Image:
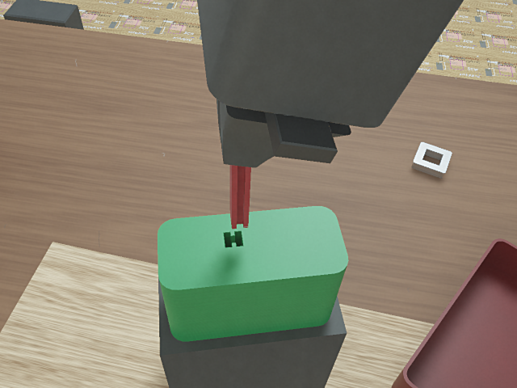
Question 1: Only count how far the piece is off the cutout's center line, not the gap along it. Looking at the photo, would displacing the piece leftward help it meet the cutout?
Yes
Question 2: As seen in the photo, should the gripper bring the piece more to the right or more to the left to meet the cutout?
It should bring it more to the left.
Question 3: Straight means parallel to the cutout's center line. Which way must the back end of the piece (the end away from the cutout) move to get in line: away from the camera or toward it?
Away from the camera
